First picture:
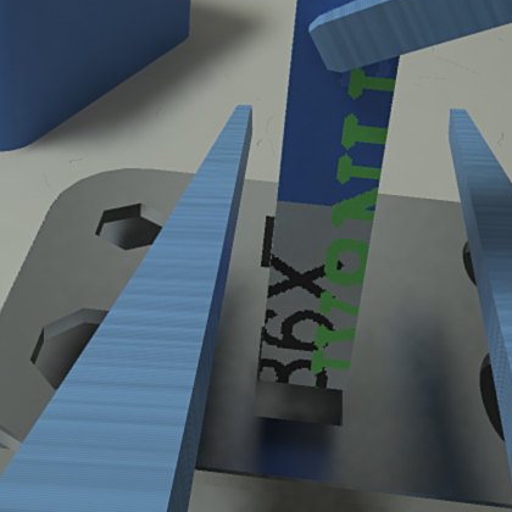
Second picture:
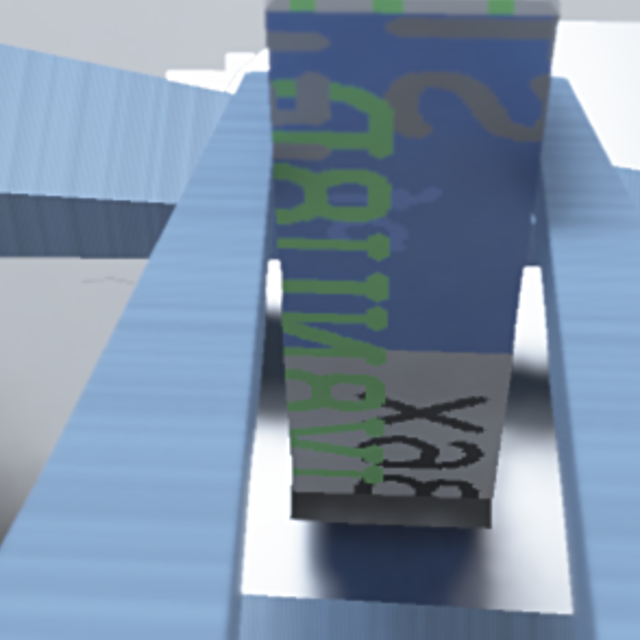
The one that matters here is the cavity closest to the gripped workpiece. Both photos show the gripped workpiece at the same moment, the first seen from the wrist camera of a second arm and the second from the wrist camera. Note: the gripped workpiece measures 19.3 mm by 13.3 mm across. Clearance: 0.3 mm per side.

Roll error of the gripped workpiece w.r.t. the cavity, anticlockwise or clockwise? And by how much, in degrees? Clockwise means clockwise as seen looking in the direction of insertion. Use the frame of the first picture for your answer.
0 degrees
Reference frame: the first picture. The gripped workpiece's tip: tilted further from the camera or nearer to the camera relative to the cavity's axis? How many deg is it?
0 degrees
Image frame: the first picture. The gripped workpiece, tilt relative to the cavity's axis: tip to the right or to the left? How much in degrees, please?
0 degrees
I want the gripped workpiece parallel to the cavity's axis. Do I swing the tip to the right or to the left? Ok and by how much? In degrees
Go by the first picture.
0 degrees
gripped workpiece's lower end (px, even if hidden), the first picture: (303, 344)
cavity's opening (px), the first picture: (299, 373)
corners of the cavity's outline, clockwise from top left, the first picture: (261, 326), (341, 335), (342, 426), (252, 415)
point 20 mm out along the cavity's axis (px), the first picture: (312, 277)
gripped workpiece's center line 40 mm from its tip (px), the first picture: (330, 131)
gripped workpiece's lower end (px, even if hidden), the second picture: (392, 433)
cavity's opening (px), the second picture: (390, 457)
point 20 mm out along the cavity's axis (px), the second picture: (393, 376)
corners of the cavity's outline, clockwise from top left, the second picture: (293, 389), (489, 396), (491, 528), (288, 520)
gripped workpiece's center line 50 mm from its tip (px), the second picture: (401, 189)
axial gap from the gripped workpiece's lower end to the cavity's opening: 6.3 mm
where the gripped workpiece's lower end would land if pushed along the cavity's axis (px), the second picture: (391, 457)
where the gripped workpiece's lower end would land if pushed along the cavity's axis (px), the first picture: (299, 372)
